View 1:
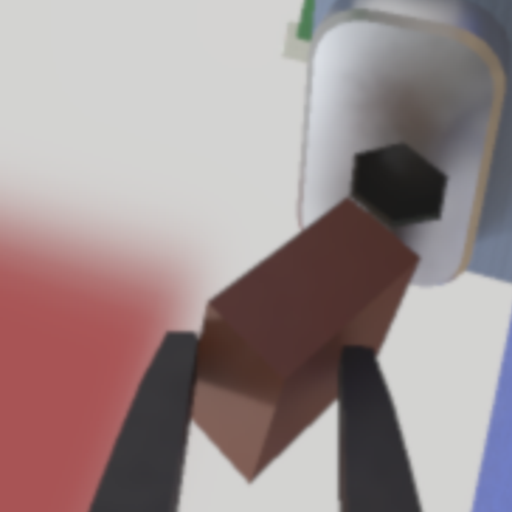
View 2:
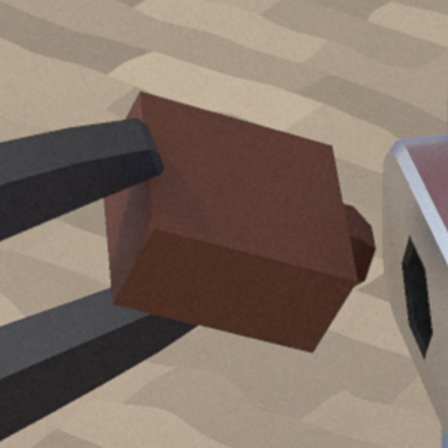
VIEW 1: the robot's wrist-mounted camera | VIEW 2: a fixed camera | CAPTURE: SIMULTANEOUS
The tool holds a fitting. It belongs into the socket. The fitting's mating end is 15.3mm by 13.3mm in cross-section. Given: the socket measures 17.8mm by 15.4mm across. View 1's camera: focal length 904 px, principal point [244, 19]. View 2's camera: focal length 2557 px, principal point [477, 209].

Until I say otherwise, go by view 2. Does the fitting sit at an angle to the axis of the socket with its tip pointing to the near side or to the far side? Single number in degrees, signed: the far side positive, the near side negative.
13
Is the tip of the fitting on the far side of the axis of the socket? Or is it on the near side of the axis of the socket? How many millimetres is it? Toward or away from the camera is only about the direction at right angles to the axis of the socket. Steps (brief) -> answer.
View 2: tip at [361, 257], socket at [416, 297]
View 1: tip at [384, 263], socket at [397, 186]
Let g be the gap along the axis, d the offset away from view 2's camera, and s the offset downward in view 2
s ≈ -7.4 mm
In view 2 it looks 7.8 mm out along the axis: 0.98 g + 0.21 d = 7.8
In view 1 it looks 2.3 mm across the axis (right is positive): 0.68 d + 0.73 s = 2.3
Solving: g = 5.5 mm, d = 11.3 mm
Final answer: 11.3 mm to the far side
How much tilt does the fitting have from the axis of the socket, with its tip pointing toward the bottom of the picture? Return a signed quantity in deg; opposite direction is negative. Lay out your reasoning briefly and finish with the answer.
Tip at [361, 257]
30 mm back along its center line: [186, 211]
If it were straight, that would be at [173, 282]
The difference has a component of 68.2 px toward the top of the picture
At about 6.47 px/mm, that's 68.2 / 6.47 = 10.5 mm
Its back end leans asin(10.5 / 30) = 20° that way, so its tip points toward the bottom of the picture
Final answer: 20
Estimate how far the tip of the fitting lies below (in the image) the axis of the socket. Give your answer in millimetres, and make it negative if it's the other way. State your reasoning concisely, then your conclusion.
Tip at [361, 257], socket at [416, 297]
Gap along the axis ≈ 5.6 mm
Pushed straight in, it lands at [395, 253]
Its miss has a component of 46.9 px toward the top of the picture
Scale that way ≈ 6.38 px/mm
Offset = 46.9 / 6.38 = 7.4 mm
Final answer: -7.4
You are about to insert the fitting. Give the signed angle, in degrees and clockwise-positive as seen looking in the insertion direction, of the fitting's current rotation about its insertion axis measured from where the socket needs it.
+11°
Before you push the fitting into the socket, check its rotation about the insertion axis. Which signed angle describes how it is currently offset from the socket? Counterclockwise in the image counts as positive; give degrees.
-11°
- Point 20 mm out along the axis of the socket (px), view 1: [371, 260]
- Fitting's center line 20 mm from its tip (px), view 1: [313, 324]
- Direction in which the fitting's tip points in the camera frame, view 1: [0.70, -0.35, 0.62]
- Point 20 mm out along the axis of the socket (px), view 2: [290, 315]
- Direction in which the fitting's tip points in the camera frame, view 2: [0.88, 0.24, 0.42]
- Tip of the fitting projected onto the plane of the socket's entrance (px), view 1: [391, 243]
